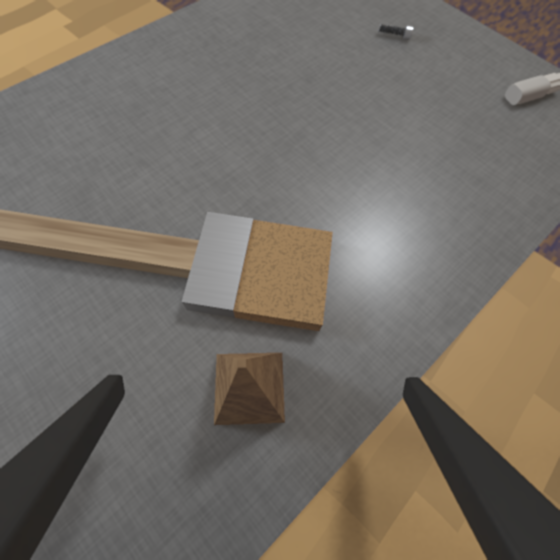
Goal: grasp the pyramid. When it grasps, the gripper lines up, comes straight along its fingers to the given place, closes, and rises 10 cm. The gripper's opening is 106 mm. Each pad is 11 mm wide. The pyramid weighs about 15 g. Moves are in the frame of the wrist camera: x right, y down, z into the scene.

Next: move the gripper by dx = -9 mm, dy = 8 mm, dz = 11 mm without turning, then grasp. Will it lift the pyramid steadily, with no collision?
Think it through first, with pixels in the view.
Open fingertips: (113, 396) and (371, 397)
Their height above the table: 26 mm
Way in: clear.
The fingers overlap it by 7 mm from their tips.
Width at the pads: 20 mm
Once gripped, the pads press on it about 15° from head-on.
Weight: about 15 g
Center of mass: (248, 382)
The pads can hold that.
Answer: Yes
